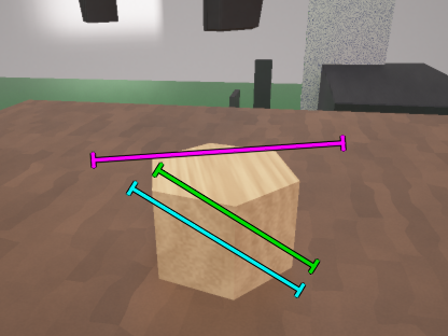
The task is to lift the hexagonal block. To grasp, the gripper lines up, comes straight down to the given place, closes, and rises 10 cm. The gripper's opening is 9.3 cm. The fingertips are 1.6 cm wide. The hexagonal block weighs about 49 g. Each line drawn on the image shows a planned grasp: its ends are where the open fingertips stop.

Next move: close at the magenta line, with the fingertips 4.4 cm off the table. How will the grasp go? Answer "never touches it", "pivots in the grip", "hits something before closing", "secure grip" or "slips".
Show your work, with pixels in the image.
Open fingertips: [93, 160] and [343, 143]
Way in: clear.
Between the pads: nothing. They close 0.7 cm short of it.
Answer: never touches it
